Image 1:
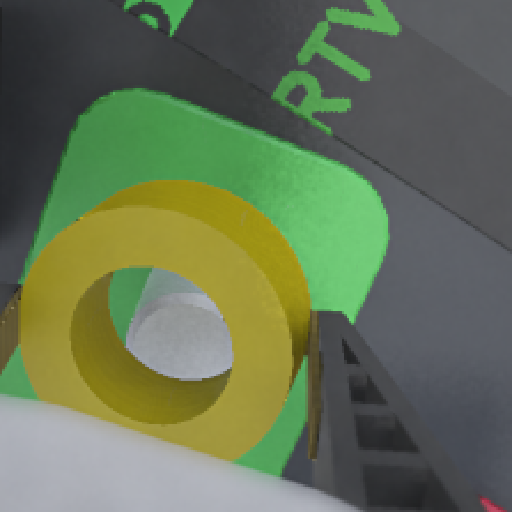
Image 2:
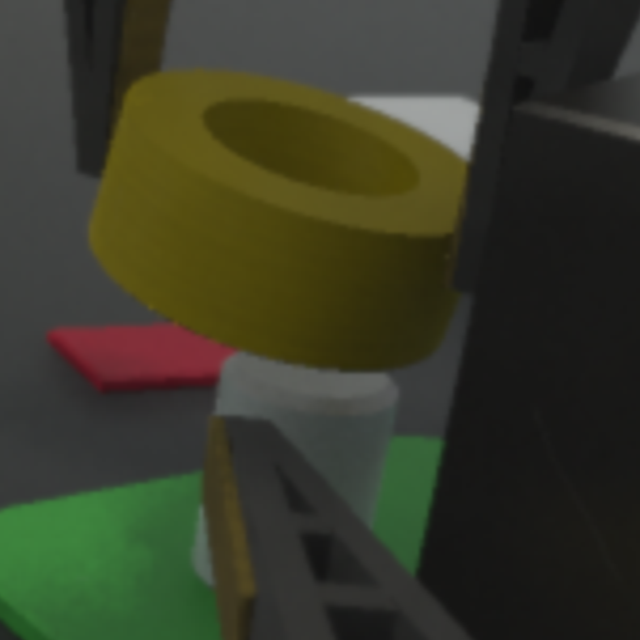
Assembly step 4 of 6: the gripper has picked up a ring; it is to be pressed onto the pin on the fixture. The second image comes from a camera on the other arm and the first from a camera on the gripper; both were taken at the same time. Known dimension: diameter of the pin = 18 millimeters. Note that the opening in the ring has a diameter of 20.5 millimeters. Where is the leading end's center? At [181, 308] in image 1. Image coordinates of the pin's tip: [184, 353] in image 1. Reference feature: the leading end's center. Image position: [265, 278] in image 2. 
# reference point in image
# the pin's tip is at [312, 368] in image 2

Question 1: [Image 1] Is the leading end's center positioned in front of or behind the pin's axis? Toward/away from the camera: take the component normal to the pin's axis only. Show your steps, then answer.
Image 1: leading end at [181, 308], pin at [184, 353]
Image 2: leading end at [265, 278], pin at [312, 368]
Let g be the gap along the axis, d the offset away from image 1's camera, and s the offset to the right in image 1
s ≈ -2.0 mm
In image 1 it looks -5.6 mm out along the axis: 0.42 g + 0.91 d + 0.01 s = -5.6
In image 2 it looks 7.6 mm out along the axis: 0.94 g + 0.27 d + 0.21 s = 7.6
Solving: g = 11.9 mm, d = -11.6 mm
So: In front
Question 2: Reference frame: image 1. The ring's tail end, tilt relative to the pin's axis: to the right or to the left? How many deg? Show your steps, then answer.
Leading end at [181, 308]
10 mm back along its center line: [158, 336]
If it were straight, that would be at [173, 338]
The difference has a component of 14.7 px to the left
At about 8.15 px/mm, that's 14.7 / 8.15 = 1.8 mm
Its tail end leans asin(1.8 / 10) = 10° that way, so its leading end points to the right
So: Left, 10°
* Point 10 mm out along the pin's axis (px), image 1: [177, 382]
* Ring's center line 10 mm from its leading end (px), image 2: [298, 183]
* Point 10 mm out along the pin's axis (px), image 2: [328, 274]
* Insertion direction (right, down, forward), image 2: [-0.09, 0.92, 0.39]
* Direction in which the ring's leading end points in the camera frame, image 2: [-0.23, 0.84, 0.49]
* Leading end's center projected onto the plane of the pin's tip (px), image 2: [246, 394]
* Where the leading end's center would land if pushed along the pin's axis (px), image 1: [190, 277]
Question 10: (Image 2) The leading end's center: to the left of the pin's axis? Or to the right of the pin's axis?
Left
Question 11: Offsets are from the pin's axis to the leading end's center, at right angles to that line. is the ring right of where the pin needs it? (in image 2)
no
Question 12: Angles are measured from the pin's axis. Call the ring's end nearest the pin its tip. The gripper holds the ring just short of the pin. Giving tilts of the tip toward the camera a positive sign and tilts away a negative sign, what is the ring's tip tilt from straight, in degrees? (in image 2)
-5°
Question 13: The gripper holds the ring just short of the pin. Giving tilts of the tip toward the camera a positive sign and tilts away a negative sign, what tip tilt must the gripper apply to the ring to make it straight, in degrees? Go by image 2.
+5°
